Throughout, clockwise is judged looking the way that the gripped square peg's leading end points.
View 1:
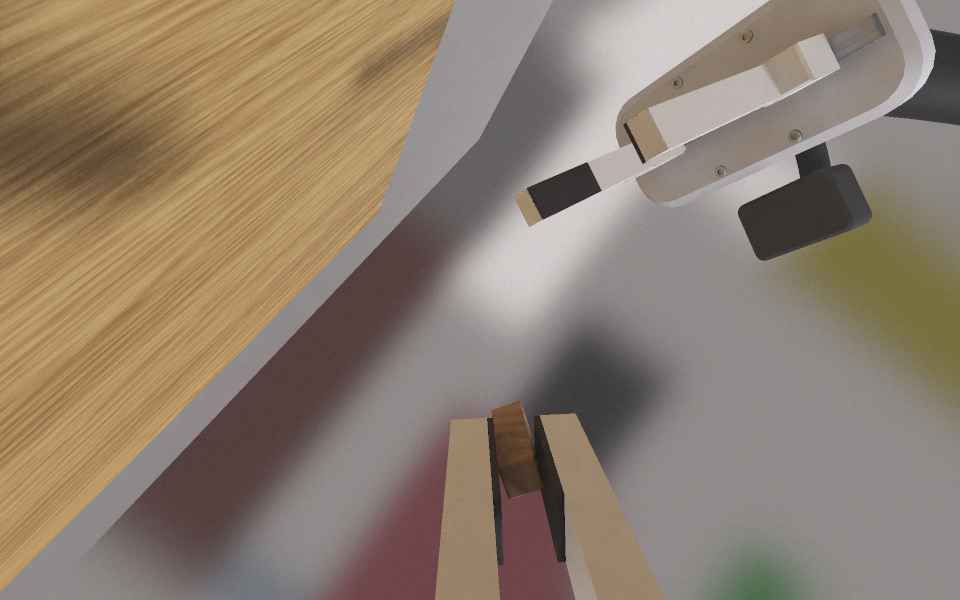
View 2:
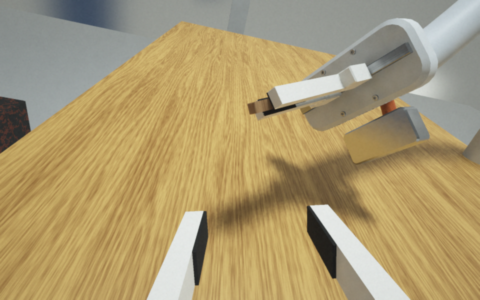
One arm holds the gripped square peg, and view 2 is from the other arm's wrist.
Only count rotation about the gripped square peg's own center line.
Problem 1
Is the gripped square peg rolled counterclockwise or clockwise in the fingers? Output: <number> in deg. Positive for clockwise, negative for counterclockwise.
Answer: -16
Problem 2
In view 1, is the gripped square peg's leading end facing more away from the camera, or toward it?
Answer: Away
